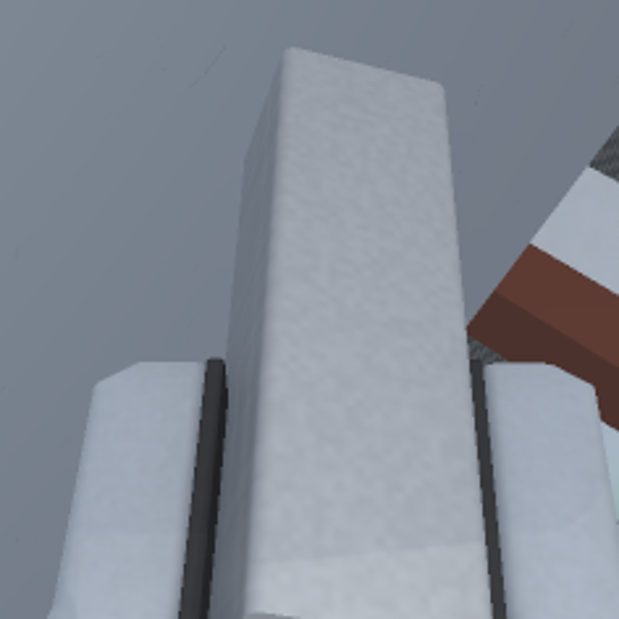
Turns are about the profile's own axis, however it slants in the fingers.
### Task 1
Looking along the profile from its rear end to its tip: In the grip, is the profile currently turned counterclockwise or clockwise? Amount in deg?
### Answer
Clockwise, 17 deg
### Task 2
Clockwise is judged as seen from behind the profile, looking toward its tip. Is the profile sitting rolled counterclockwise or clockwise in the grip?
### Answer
Clockwise
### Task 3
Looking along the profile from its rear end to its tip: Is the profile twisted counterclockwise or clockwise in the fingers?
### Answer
Clockwise
